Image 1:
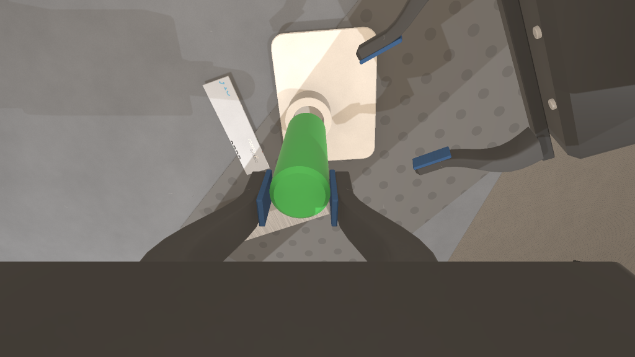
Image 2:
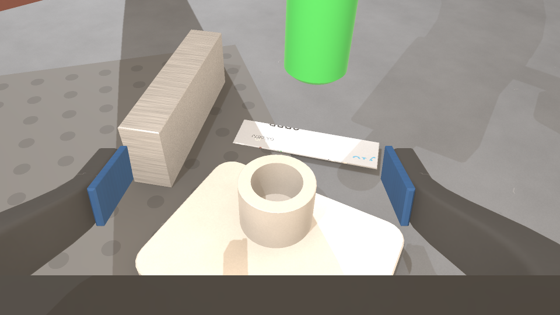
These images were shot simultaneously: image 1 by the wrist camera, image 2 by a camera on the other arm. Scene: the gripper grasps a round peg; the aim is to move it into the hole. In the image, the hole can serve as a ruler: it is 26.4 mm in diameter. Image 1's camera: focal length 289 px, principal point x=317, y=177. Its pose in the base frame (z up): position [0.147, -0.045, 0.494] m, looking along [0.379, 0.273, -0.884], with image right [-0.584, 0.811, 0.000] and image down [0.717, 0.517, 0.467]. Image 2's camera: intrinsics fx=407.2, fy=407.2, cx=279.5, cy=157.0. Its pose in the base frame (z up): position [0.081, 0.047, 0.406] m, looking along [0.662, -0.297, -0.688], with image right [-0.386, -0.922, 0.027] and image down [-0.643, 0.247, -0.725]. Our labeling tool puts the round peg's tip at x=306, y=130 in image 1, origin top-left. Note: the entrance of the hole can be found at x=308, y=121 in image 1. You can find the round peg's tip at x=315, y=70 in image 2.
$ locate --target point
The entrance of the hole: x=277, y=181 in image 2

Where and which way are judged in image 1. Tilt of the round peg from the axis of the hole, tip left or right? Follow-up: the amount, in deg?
0 deg
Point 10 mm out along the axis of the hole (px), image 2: x=277, y=167
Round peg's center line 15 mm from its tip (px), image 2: x=318, y=31
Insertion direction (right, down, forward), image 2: [-0.03, 0.72, 0.69]

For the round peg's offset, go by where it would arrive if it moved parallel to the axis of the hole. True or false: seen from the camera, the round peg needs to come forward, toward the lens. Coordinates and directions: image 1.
False
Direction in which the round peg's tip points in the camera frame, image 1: [0.00, -0.47, 0.88]
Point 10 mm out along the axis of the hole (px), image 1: x=308, y=125
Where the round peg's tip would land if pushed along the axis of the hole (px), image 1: x=309, y=103
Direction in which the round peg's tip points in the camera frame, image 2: [-0.03, 0.72, 0.69]
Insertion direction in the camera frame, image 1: [0.00, -0.47, 0.88]
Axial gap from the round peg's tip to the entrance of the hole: 69.6 mm
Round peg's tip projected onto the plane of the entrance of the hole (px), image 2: x=302, y=195
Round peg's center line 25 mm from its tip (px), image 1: x=304, y=145

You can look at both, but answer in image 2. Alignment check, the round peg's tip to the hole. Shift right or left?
Left
